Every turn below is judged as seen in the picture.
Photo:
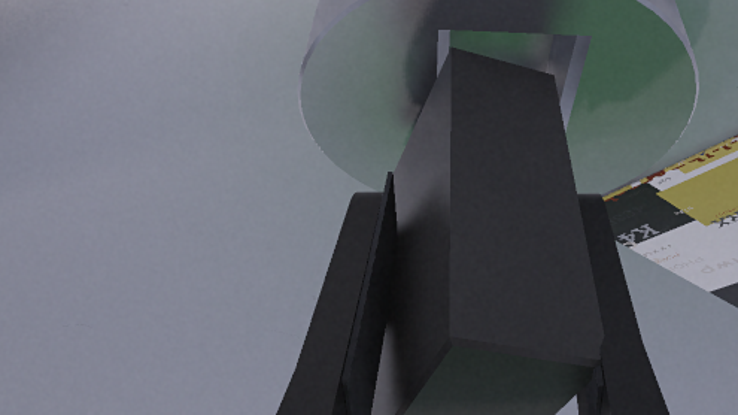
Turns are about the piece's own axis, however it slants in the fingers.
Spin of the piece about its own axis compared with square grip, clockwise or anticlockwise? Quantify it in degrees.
clockwise, 21°
